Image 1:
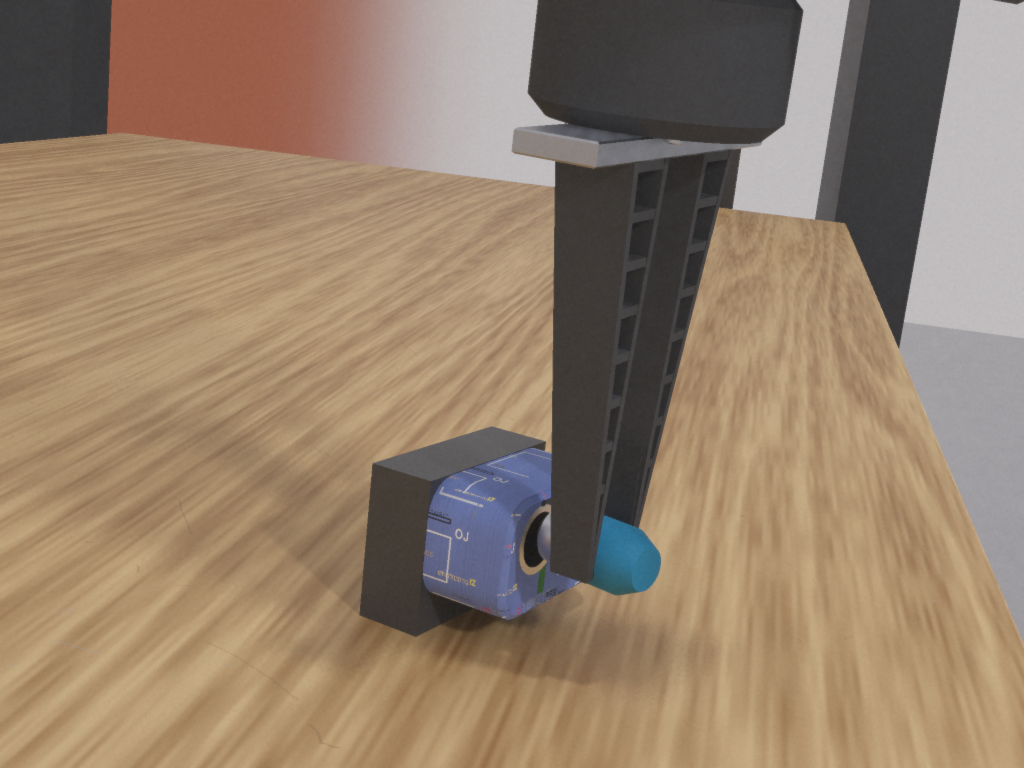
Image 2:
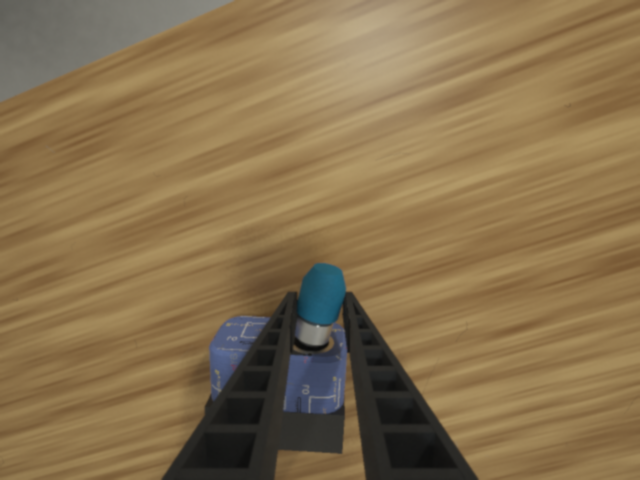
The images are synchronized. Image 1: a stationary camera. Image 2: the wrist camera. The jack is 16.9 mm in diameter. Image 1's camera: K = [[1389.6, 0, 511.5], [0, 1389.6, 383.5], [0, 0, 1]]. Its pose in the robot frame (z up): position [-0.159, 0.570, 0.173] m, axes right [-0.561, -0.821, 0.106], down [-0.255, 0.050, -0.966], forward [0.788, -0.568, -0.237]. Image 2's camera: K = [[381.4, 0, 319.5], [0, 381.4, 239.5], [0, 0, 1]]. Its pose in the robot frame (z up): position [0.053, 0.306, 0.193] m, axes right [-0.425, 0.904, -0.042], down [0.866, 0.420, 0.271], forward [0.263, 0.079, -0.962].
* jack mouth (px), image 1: [538, 539]
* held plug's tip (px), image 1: [550, 531]
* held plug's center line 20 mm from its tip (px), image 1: [603, 552]
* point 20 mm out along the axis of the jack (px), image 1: [598, 558]
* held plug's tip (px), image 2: [310, 339]
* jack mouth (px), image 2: [311, 341]
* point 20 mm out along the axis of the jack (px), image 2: [312, 302]
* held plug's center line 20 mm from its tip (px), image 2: [320, 300]
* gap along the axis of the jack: 3 mm
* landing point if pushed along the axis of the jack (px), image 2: [310, 345]
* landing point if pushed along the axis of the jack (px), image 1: [540, 528]
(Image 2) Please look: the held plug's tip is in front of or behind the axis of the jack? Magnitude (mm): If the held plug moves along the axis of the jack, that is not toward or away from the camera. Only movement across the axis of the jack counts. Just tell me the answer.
3 mm in front
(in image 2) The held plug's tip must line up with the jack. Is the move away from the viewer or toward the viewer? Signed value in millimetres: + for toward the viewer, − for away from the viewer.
-3
